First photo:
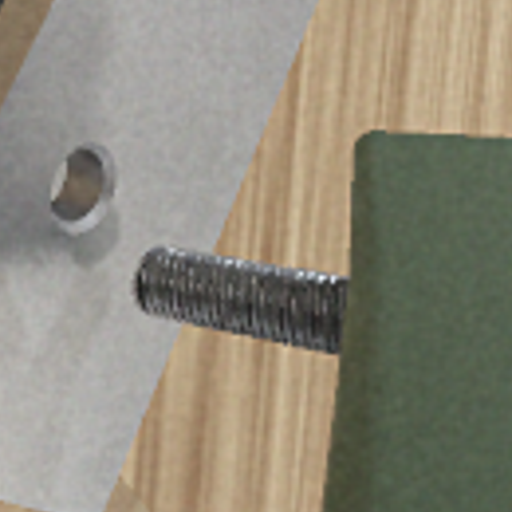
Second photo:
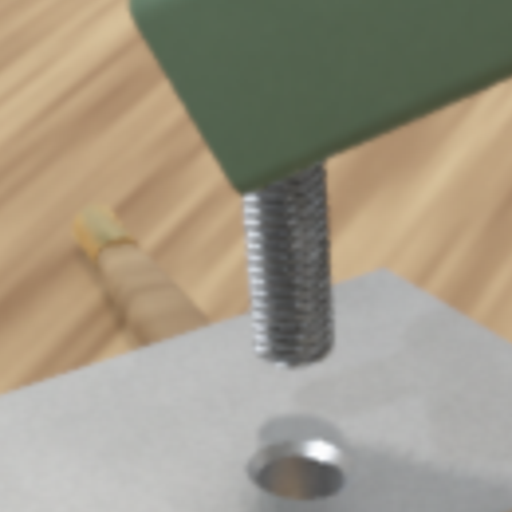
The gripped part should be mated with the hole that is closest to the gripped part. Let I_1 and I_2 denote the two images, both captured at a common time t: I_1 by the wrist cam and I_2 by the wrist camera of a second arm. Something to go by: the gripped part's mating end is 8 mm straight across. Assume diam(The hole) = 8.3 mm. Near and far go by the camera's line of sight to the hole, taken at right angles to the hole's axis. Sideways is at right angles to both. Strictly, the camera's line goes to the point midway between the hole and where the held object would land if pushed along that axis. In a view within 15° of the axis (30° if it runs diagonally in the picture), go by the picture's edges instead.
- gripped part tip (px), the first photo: (153, 280)
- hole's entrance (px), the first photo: (84, 188)
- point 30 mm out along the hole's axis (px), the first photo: (304, 261)
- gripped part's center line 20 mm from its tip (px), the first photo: (305, 309)
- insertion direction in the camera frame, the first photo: [-0.79, -0.13, 0.59]
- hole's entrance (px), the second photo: (301, 469)
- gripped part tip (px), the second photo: (294, 347)
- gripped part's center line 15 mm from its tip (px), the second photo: (286, 213)
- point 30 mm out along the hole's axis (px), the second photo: (316, 179)
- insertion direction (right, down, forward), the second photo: [-0.10, 0.88, 0.47]
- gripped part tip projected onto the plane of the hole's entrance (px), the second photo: (291, 410)
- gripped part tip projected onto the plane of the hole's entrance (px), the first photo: (107, 262)
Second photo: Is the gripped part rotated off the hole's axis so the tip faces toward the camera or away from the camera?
away
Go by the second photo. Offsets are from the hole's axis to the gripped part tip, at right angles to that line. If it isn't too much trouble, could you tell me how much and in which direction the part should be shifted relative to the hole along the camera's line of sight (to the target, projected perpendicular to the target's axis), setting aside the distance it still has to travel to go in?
10.6 mm toward the camera
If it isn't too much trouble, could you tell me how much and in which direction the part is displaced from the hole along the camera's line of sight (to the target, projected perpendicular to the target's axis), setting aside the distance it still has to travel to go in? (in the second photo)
10.6 mm away from the camera
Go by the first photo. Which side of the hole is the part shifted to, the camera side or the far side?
The far side, 8.2 mm.
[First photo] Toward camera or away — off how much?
8.2 mm away from the camera.
